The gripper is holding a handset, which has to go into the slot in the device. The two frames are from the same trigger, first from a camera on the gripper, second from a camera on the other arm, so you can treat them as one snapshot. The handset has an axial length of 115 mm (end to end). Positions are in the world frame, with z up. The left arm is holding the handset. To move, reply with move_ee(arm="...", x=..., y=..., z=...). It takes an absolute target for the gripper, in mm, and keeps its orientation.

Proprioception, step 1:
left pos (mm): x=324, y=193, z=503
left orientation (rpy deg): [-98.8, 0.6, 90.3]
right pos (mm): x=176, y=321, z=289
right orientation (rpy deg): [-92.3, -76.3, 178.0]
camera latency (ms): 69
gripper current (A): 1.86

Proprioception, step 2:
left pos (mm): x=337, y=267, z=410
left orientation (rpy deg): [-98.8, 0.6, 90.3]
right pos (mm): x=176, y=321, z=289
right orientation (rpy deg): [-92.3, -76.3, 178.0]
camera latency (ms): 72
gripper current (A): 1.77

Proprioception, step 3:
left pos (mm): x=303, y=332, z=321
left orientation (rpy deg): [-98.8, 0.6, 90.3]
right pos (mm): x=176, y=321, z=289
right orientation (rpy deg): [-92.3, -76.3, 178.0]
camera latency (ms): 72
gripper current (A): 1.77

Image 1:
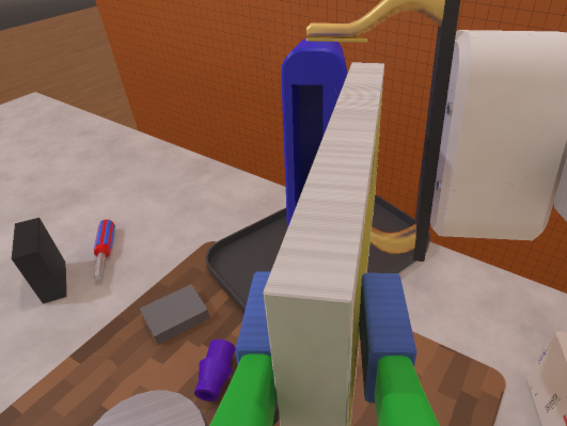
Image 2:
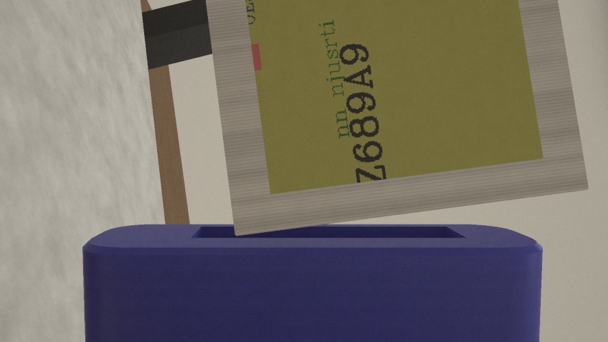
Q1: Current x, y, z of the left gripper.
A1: x=303, y=332, z=321

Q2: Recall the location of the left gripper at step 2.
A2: x=337, y=267, z=410
